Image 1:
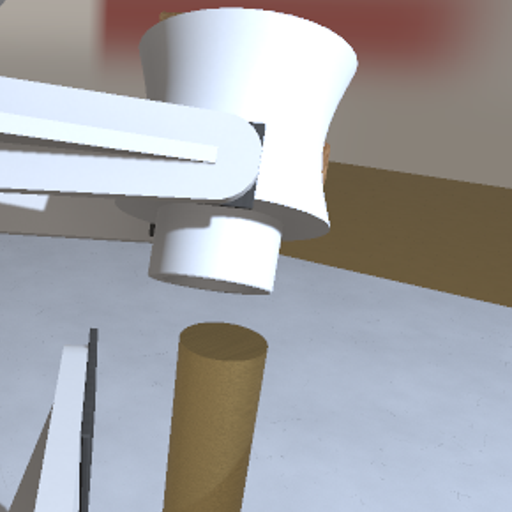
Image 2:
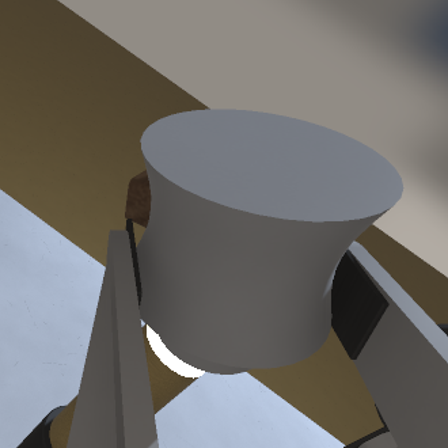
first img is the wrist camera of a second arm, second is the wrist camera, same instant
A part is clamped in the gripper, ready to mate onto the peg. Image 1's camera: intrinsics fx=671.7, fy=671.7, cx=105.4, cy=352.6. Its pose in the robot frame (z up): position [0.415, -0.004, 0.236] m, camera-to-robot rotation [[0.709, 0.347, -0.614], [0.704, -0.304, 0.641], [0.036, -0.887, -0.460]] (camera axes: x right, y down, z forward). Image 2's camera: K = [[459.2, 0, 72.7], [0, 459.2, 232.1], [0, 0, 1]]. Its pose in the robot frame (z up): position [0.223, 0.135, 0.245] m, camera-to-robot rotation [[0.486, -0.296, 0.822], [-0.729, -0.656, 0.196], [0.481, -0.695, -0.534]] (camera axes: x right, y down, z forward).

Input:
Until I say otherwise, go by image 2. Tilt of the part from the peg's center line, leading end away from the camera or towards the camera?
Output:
away
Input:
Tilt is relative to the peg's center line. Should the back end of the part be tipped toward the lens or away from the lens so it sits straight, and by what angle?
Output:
Away from the lens, 17°
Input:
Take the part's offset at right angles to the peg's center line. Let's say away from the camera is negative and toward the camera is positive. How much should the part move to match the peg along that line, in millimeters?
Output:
-4 mm
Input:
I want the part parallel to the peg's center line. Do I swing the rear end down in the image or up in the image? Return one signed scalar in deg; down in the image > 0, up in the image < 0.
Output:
21
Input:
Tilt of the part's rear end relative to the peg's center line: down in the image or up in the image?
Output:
up
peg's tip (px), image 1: (223, 340)
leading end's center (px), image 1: (208, 285)
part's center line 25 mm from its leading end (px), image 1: (226, 176)
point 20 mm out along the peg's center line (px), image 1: (233, 260)
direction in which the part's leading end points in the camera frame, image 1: [-0.16, 0.99, 0.02]
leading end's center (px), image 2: (209, 330)
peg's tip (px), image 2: (176, 344)
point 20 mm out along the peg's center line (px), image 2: (222, 302)
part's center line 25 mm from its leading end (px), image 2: (232, 255)
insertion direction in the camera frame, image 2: [-0.48, 0.69, 0.53]
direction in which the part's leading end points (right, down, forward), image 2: [-0.04, 0.81, 0.58]
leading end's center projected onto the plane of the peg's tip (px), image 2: (179, 358)
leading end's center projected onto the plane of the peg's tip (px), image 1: (202, 337)
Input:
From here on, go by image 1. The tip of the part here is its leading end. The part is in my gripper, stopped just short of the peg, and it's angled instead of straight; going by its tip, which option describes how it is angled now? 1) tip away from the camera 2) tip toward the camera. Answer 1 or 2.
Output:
2
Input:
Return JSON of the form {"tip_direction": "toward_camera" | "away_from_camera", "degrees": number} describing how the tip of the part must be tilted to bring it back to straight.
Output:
{"tip_direction": "away_from_camera", "degrees": 27}
